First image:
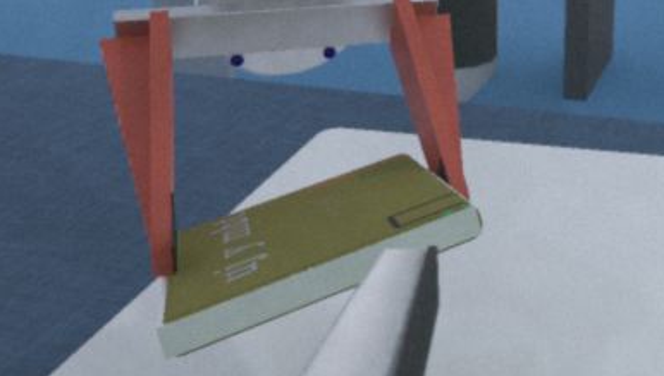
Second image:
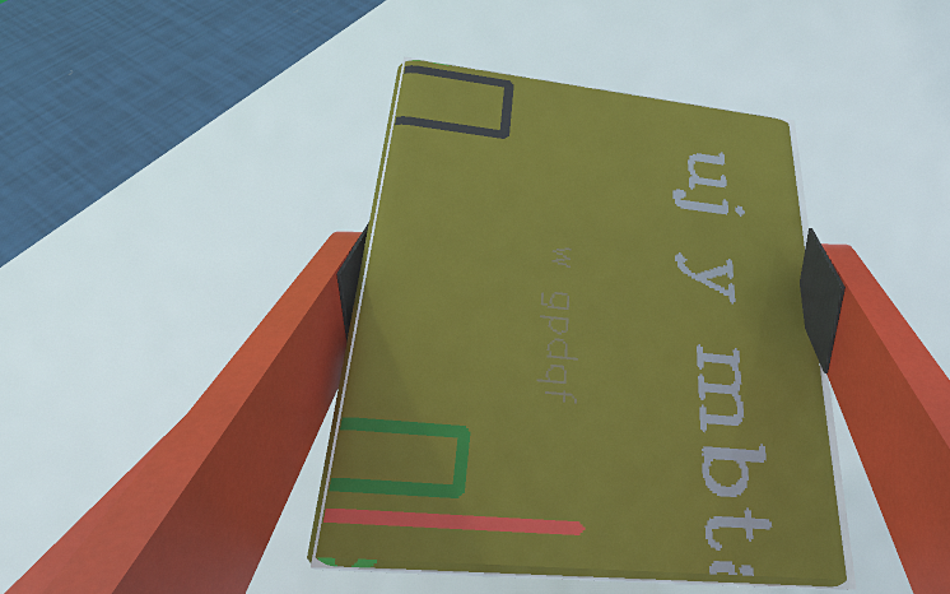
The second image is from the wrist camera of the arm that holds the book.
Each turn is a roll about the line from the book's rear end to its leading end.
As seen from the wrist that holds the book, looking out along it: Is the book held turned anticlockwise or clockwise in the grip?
clockwise
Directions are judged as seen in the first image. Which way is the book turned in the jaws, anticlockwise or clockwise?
anticlockwise
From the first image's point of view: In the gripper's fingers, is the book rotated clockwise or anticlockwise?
anticlockwise
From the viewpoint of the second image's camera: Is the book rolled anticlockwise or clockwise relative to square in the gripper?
clockwise
